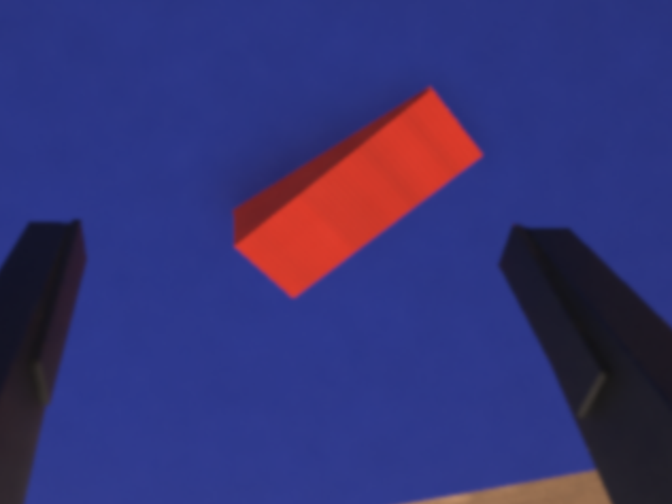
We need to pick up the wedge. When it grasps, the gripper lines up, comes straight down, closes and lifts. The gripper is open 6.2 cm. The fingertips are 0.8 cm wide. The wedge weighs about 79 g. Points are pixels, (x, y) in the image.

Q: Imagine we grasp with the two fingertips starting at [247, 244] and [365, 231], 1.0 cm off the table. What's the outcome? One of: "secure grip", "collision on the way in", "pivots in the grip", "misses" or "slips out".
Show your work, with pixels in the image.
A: Way in: a finger hits the wedge at [368, 240].
Answer: collision on the way in
